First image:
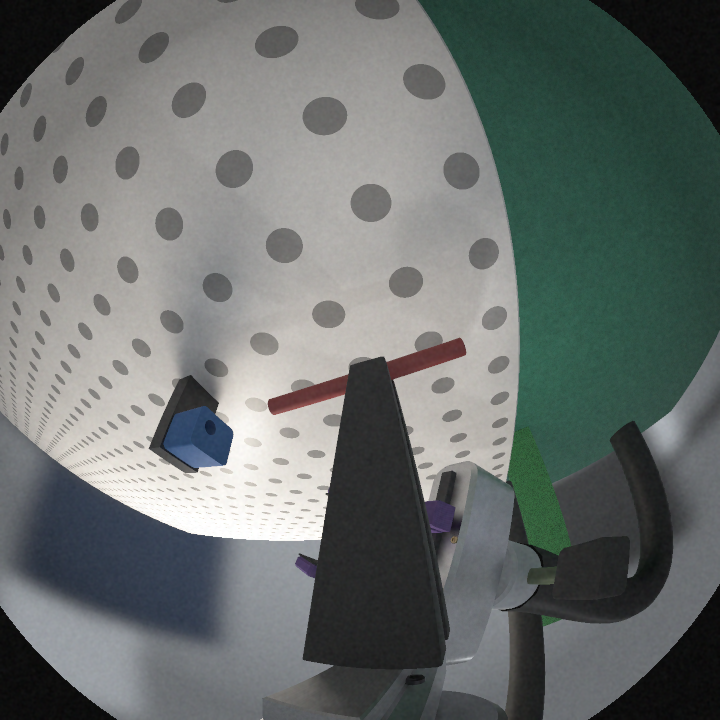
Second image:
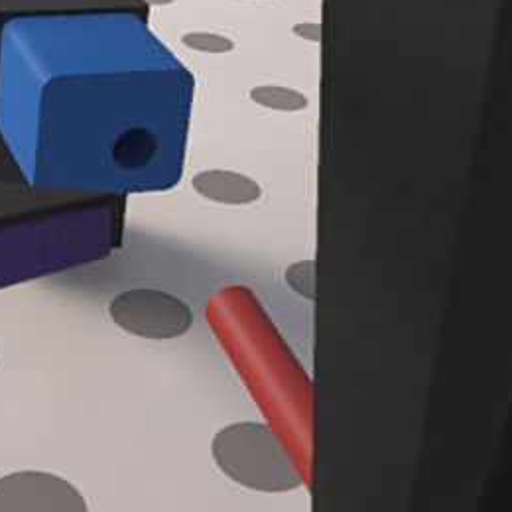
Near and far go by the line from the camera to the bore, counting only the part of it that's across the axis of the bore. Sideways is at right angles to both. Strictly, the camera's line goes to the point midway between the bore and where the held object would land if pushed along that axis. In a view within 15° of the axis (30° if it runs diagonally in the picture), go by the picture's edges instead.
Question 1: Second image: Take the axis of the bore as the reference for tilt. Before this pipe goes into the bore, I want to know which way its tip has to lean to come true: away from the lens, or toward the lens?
Away from the lens
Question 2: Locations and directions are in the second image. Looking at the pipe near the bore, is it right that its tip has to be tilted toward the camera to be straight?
No
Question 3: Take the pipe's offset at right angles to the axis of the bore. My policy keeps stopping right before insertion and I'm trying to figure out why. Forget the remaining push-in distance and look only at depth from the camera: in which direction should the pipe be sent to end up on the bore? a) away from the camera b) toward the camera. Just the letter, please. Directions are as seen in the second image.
b
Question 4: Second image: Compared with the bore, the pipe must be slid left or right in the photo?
Right
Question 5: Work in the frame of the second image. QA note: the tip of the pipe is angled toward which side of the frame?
Right
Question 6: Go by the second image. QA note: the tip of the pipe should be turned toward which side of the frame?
Left
